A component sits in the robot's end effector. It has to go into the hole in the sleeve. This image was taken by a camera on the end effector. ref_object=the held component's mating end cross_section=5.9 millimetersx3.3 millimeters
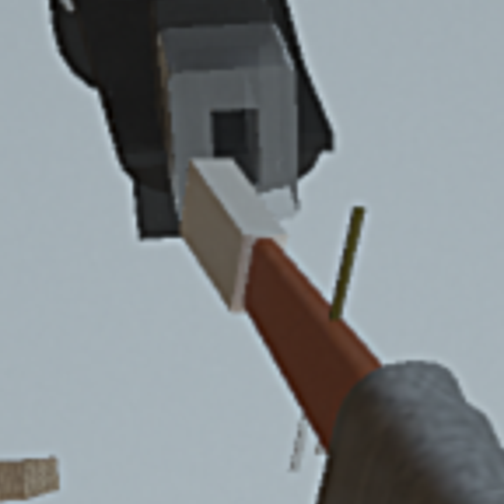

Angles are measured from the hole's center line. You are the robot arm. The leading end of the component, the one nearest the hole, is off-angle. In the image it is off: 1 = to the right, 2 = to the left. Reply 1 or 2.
2
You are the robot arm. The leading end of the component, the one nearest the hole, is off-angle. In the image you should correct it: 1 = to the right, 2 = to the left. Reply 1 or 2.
1
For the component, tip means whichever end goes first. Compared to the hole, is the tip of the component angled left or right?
Left.
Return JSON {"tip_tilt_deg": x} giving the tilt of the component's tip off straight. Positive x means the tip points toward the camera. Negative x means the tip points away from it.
{"tip_tilt_deg": 6}
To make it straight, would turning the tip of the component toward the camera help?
No
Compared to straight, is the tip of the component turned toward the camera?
Yes
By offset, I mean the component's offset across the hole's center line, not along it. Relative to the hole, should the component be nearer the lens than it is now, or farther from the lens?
Farther
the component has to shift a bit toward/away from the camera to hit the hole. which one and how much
away, 3.2 mm
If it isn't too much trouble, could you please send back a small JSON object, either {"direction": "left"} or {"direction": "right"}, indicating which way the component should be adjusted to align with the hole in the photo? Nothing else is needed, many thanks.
{"direction": "right"}
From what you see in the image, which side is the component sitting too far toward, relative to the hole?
The left
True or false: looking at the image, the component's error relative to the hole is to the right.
False
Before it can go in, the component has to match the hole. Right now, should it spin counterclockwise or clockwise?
counterclockwise
